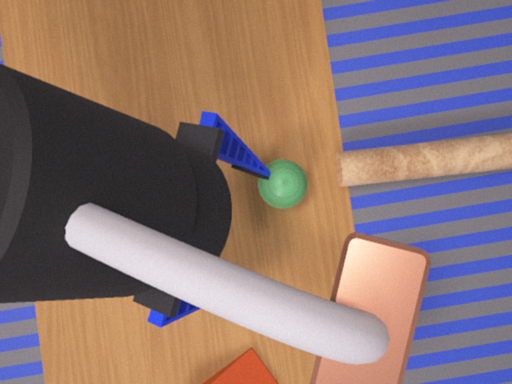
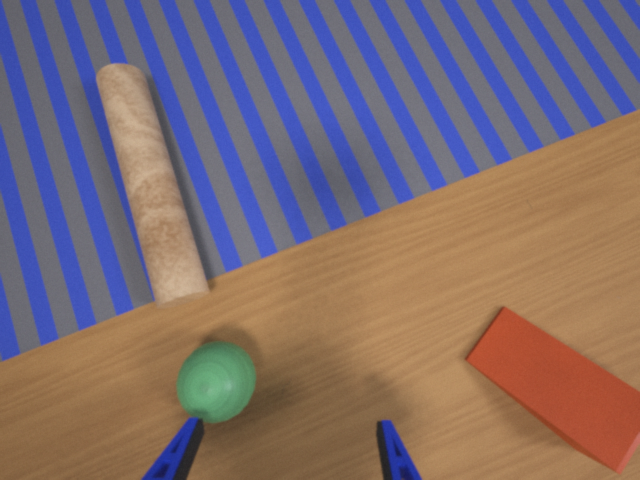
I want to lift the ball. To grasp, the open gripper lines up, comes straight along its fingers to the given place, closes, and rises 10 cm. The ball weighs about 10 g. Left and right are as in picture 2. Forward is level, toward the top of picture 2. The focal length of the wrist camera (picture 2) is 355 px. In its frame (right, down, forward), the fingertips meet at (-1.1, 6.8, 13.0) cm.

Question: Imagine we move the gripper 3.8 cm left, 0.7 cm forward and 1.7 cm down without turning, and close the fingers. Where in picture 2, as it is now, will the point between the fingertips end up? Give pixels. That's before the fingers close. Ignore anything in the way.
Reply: (201, 395)

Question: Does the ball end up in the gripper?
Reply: Yes.
